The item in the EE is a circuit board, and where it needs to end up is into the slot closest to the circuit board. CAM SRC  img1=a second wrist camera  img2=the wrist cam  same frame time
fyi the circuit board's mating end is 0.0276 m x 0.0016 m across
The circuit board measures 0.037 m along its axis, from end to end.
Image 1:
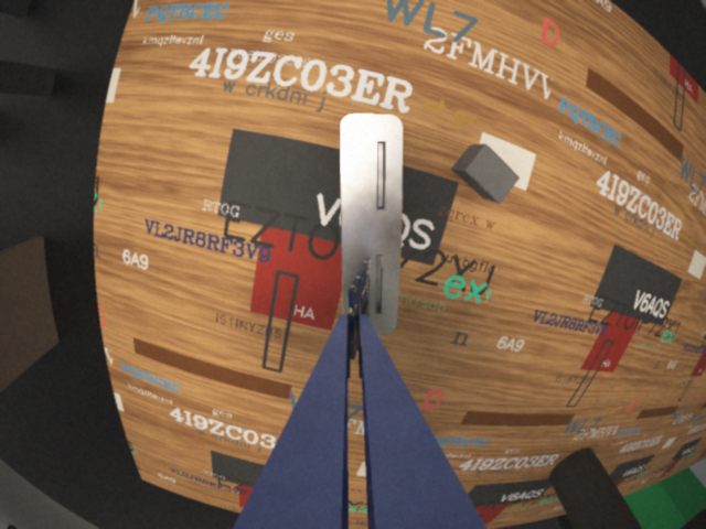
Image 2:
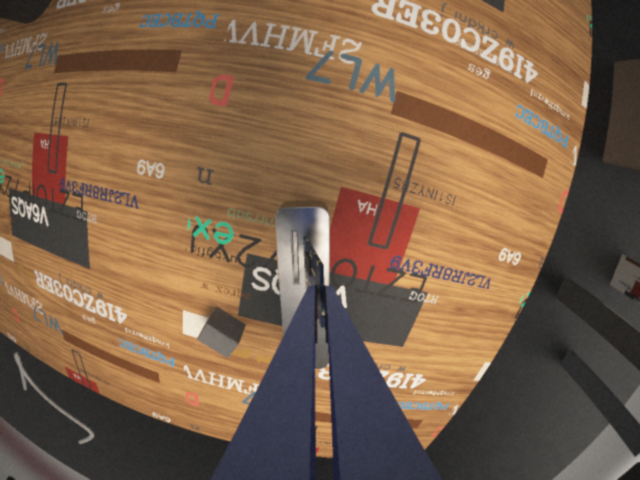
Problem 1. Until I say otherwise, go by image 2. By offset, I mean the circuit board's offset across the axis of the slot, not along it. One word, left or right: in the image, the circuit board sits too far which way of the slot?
right
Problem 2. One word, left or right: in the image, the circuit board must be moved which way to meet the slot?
left
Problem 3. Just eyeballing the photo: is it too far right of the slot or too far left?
It's too far right.
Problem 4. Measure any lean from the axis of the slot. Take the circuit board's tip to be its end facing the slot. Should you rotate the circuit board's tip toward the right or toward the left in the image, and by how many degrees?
Toward the right, 12°
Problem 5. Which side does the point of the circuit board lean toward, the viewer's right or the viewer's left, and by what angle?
The viewer's left, 12°
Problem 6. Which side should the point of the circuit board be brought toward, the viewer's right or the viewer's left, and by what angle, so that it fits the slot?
The viewer's right, 12°
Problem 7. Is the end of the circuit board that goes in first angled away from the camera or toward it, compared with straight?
away
